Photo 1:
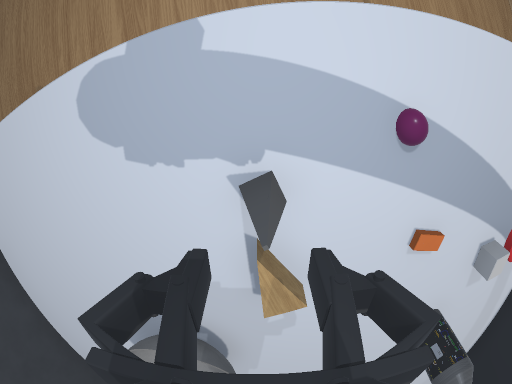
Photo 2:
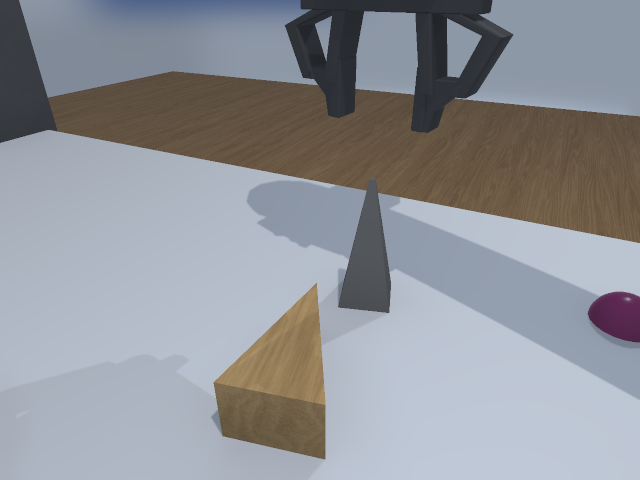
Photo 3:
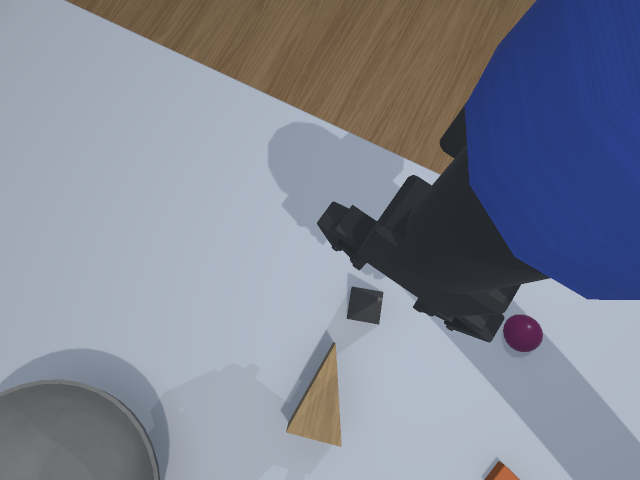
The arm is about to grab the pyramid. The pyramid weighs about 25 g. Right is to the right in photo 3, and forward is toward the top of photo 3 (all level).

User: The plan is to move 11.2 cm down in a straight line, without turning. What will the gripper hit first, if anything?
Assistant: The pyramid
